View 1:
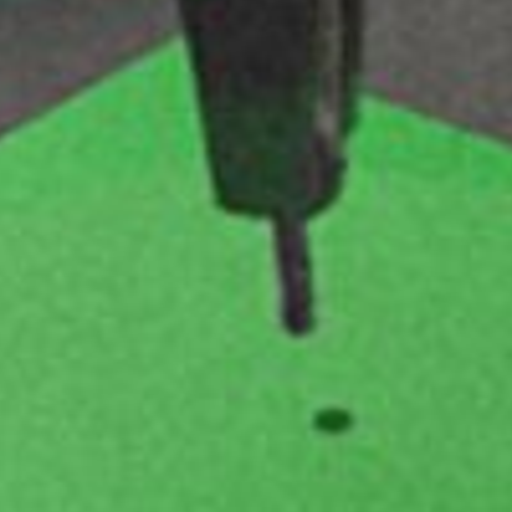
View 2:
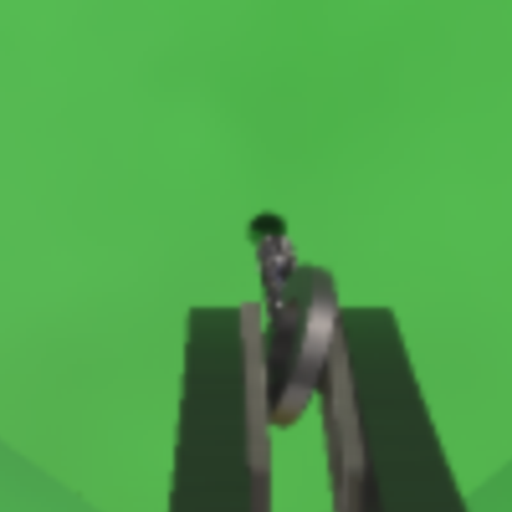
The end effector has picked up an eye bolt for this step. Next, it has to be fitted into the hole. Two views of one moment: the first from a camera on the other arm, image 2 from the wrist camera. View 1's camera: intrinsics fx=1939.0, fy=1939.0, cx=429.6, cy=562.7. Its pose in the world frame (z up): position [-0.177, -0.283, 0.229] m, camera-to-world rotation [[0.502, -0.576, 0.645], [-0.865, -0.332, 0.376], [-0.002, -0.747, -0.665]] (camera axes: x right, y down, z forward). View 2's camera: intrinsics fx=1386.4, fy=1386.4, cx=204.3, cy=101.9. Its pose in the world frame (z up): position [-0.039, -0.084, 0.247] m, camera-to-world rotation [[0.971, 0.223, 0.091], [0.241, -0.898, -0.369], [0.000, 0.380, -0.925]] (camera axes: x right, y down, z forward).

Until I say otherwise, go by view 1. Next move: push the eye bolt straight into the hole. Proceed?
Not yet. Tilt the eye bolt's back end 2 degrees to the right and 3 degrees toward the viewer, pivoting on its leading end. Shift the eye bolt 4 mm to the right and 2 mm toward the viewer. Then guide it straight in.
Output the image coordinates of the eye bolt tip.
[298, 328]
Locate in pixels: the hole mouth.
[333, 420]
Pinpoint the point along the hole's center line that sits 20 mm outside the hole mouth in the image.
[328, 293]
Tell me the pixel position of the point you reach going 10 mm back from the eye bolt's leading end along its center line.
[291, 258]
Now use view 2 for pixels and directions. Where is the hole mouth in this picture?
[267, 230]
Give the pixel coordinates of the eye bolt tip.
[275, 250]
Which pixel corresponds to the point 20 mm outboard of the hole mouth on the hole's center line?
[274, 303]
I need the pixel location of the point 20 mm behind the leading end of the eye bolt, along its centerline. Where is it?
[289, 323]
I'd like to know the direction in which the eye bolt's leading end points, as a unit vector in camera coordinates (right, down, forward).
[-0.04, -0.32, 0.95]
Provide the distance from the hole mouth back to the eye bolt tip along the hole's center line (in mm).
14
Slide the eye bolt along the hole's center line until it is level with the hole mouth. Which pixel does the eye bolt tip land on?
[270, 203]
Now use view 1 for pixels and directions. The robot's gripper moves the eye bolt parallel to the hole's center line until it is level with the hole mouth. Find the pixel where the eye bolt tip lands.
[303, 414]
